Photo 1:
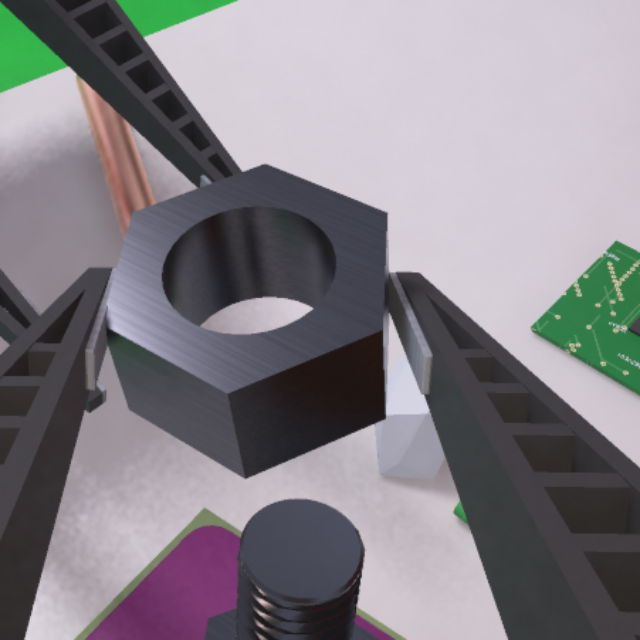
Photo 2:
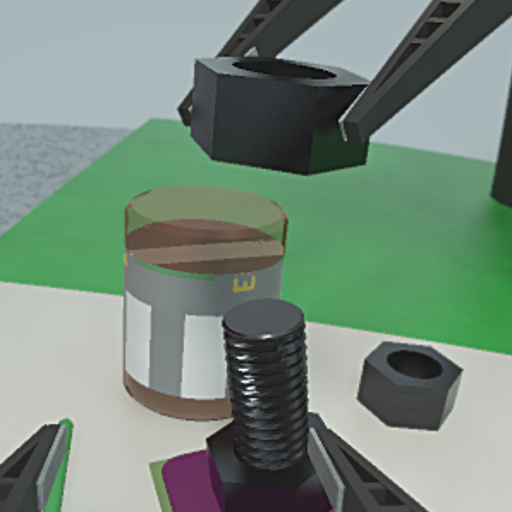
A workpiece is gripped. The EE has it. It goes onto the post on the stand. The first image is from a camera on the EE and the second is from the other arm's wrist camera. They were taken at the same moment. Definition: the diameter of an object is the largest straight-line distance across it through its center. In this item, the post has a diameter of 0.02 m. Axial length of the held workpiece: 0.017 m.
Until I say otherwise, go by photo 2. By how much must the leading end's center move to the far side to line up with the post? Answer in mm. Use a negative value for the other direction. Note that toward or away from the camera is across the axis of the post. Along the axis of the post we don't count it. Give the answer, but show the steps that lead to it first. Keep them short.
Photo 2: leading end at [276, 150], post at [263, 316]
Photo 1: leading end at [263, 356], post at [301, 546]
Let g be the gap along the axis, d the offset away from photo 2's camera, and s the offset to the right in photo 2
s ≈ 5.9 mm
In photo 2 it looks 33.8 mm out along the axis: 0.88 g + 0.47 d - 0.01 s = 33.8
In photo 1 it looks 23.0 mm out along the axis: 0.59 g - 0.59 d - 0.56 s = 23.0
Solving: g = 40.6 mm, d = -4.0 mm
So: 4.0
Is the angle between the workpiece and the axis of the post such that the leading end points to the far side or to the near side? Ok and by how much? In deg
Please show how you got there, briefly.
Leading end at [276, 150]
10 mm back along its center line: [281, 102]
If it were straight, that would be at [272, 102]
The difference has a component of 0.2 px to the far side
At about 1.02 px/mm, that's 0.2 / 1.02 = 0.2 mm
Its back end leans asin(0.2 / 10) = 1° that way, so its leading end points to the near side
So: Near side, 1 degree
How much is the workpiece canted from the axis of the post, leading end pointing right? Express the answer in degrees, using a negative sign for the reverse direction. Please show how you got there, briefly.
Leading end at [276, 150]
10 mm back along its center line: [281, 102]
If it were straight, that would be at [272, 102]
The difference has a component of 9.0 px right
At about 5.0 px/mm, that's 9.0 / 5.0 = 1.8 mm
Its back end leans asin(1.8 / 10) = 10° that way, so its leading end points left
So: -10
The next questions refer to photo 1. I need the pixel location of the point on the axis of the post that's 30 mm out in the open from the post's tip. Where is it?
[313, 412]
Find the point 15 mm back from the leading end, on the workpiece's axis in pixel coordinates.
[250, 278]
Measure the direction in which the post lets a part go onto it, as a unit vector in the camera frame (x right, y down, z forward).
[-0.02, 0.78, 0.63]
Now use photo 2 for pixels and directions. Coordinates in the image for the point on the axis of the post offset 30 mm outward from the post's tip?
[252, 193]
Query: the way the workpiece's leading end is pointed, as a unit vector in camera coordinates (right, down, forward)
[-0.05, 0.82, 0.57]
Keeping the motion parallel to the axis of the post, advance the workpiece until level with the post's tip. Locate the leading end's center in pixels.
[289, 323]
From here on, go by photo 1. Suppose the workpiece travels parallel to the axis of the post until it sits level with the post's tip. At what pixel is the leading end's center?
[254, 546]
